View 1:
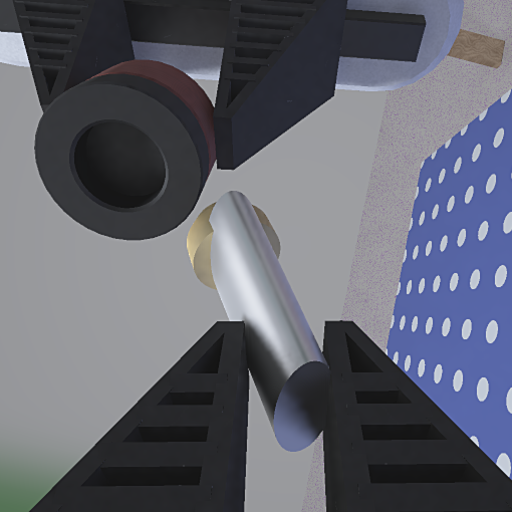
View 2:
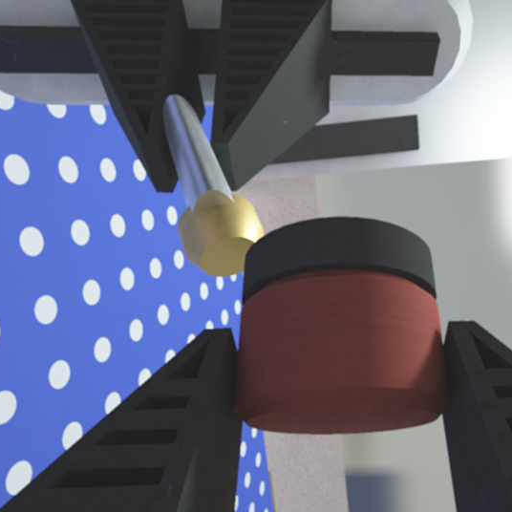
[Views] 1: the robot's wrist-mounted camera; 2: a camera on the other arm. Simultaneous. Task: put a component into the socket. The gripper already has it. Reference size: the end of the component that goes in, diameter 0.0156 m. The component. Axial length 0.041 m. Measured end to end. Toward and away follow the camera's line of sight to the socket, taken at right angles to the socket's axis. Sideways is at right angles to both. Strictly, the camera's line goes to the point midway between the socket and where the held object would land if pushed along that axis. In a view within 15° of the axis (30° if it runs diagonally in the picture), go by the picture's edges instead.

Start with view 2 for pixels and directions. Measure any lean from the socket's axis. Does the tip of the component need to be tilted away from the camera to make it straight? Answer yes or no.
yes
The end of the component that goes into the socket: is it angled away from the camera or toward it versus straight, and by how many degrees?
Toward the camera, 13°
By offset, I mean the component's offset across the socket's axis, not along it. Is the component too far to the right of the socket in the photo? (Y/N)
N
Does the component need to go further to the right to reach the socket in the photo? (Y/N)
Y
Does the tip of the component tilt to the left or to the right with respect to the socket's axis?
Right
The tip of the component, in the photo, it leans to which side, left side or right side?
right
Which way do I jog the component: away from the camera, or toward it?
toward
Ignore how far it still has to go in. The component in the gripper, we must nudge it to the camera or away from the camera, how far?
To the camera, 10.3 mm.
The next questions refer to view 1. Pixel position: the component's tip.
[224, 225]
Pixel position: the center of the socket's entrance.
[119, 168]
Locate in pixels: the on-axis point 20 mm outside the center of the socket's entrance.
[77, 214]
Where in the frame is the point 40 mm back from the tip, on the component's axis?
[301, 404]
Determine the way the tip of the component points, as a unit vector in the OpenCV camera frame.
[-0.35, -0.61, 0.71]
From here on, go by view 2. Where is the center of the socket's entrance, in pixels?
[338, 264]
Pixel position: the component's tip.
[230, 257]
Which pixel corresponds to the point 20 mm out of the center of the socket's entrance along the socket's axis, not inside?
[335, 170]
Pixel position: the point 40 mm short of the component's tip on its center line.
[185, 134]
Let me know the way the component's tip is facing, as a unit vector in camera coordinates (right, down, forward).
[0.40, 0.74, -0.54]
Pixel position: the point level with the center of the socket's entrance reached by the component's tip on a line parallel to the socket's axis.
[227, 285]
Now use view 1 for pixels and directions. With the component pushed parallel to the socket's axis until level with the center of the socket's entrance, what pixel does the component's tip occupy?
[228, 211]
